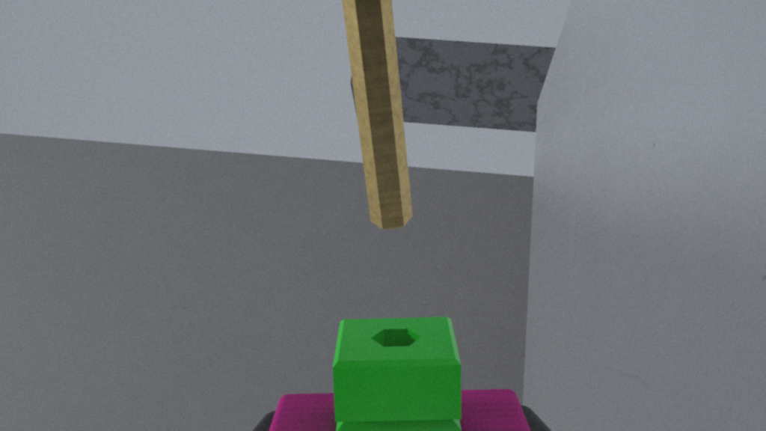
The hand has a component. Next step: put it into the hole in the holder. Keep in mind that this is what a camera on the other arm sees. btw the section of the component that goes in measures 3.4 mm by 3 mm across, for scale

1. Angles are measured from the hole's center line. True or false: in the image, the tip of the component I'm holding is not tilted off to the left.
True

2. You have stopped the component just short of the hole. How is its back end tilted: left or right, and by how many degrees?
Left, 4°

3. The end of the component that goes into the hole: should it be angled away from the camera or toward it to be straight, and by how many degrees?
Toward the camera, 16°

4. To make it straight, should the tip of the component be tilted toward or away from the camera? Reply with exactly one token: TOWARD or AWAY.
TOWARD

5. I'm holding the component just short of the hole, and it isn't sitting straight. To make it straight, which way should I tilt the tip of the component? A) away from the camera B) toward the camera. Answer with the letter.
B
